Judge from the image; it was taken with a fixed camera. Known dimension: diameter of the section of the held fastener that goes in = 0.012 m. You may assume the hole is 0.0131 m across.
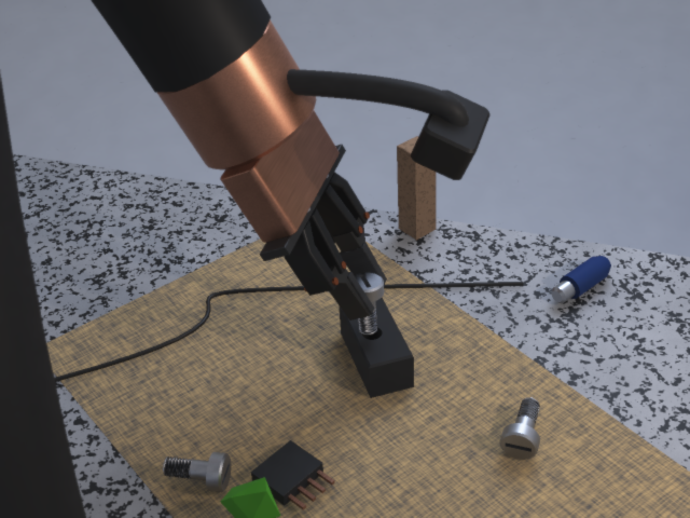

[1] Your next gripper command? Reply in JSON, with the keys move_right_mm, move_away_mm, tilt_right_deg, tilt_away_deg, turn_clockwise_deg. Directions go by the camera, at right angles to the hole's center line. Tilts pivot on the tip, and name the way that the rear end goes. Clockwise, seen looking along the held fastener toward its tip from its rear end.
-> {"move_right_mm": 2.4, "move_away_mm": 5.8, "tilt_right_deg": 0, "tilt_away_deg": -7, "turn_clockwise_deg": 0}
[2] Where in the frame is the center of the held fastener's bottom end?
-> (368, 329)
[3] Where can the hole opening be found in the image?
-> (372, 333)
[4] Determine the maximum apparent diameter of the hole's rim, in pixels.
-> 20
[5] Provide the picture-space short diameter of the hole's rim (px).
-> 13
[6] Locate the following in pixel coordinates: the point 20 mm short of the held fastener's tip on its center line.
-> (366, 303)
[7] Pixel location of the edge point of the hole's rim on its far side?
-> (371, 326)
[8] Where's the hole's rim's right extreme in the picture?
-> (382, 332)
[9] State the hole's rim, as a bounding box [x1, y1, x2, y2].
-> [362, 326, 382, 339]
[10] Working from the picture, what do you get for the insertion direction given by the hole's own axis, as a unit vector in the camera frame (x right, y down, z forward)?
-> [0.05, 0.79, 0.61]
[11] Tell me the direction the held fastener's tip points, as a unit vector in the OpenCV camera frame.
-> [0.06, 0.86, 0.51]
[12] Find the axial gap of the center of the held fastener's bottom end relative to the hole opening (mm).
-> 8.1
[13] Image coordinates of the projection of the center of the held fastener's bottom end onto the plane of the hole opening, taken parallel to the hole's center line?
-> (368, 339)
